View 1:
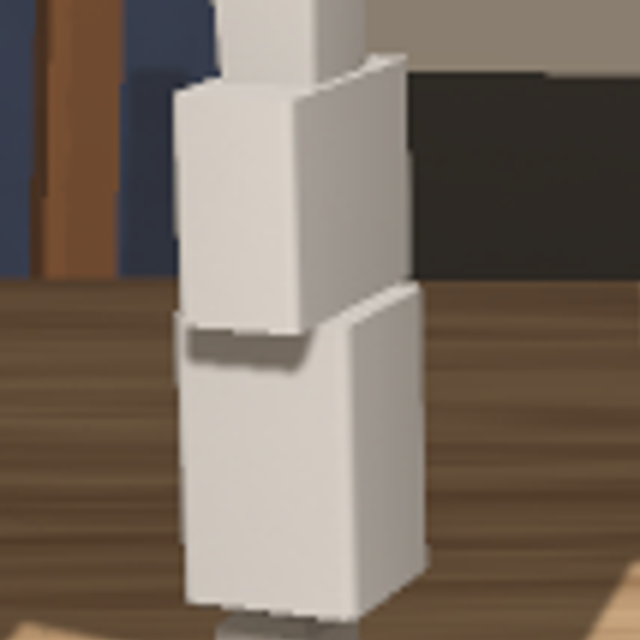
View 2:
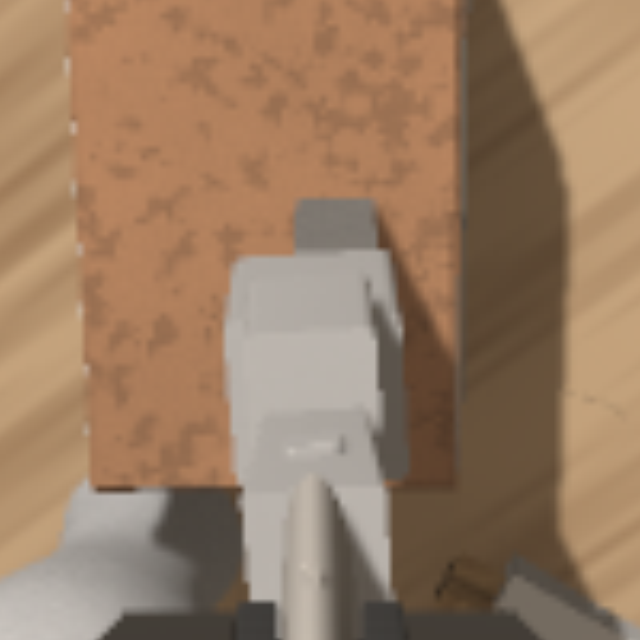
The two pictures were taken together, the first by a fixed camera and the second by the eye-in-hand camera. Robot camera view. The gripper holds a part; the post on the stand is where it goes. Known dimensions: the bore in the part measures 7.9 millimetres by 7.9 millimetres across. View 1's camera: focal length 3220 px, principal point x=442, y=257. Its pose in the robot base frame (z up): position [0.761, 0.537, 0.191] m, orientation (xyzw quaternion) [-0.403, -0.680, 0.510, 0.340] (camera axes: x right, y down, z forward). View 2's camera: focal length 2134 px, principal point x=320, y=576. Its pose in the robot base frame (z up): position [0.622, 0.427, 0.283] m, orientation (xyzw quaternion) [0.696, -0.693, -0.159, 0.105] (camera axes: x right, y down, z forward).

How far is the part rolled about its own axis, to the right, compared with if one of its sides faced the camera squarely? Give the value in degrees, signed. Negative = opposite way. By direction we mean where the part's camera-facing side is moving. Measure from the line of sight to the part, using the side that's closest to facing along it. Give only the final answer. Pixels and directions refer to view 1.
-26
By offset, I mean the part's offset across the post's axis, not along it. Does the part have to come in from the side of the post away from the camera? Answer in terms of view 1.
No
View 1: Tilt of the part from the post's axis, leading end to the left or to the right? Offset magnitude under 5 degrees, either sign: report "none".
none
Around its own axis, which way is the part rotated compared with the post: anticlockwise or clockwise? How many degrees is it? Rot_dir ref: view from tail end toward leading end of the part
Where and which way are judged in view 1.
3 degrees anticlockwise
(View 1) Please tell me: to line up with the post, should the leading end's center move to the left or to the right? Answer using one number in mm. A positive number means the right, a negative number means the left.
-1.5
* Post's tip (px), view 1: x=287, y=604
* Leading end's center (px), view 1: x=307, y=586
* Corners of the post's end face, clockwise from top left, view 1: x=235, y=610, x=272, y=588, x=338, y=597, x=302, y=620
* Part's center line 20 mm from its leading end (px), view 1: x=299, y=302
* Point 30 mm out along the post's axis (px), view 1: x=275, y=176
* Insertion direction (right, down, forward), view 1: [0.02, 0.98, 0.22]
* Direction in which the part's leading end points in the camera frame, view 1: [0.02, 0.98, 0.21]
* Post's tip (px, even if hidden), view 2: x=337, y=325
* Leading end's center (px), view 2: x=316, y=329
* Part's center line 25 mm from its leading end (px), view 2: x=317, y=421
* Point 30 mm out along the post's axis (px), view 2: x=340, y=437
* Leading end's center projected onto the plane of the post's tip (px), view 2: x=316, y=325
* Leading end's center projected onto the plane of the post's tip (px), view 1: x=308, y=607
